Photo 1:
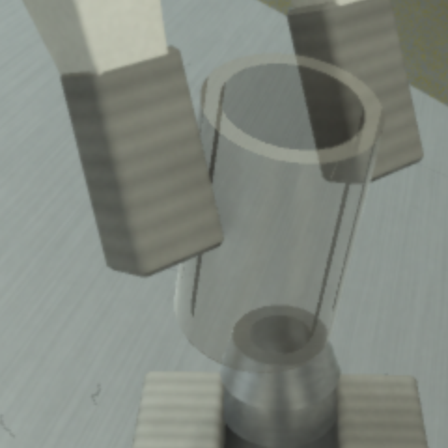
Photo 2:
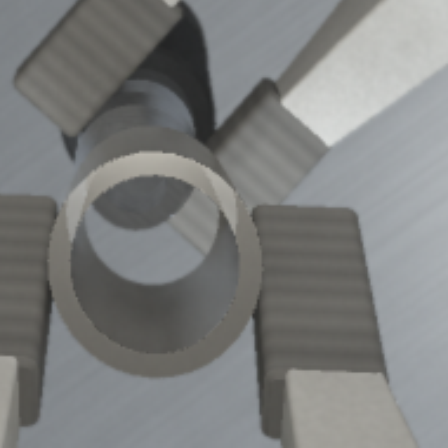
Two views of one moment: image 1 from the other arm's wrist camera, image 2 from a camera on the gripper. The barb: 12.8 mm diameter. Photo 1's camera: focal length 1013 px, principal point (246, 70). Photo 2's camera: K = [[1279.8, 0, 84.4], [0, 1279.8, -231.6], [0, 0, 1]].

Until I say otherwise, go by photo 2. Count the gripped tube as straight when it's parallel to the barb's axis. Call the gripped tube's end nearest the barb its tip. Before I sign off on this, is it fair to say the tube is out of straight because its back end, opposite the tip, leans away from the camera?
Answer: No

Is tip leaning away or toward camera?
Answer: away

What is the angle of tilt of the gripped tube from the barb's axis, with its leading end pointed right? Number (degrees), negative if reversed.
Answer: 0

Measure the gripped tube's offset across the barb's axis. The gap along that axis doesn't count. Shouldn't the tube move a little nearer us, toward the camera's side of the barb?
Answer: Yes

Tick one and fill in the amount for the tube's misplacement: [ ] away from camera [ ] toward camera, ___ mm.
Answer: Away from camera, 2.2 mm

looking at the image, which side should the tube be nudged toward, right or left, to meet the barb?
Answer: left
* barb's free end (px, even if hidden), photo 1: (280, 334)
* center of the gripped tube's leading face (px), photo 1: (254, 310)
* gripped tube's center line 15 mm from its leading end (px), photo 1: (274, 201)
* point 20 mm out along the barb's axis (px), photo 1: (281, 163)
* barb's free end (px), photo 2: (135, 181)
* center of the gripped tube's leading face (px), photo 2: (151, 213)
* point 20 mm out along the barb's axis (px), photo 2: (131, 265)
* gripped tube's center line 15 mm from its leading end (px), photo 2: (153, 238)
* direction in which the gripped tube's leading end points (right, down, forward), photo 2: [0.04, 0.19, 0.98]
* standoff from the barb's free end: 2.4 mm
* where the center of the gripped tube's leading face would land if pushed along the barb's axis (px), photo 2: (151, 204)
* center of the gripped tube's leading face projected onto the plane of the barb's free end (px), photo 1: (254, 329)
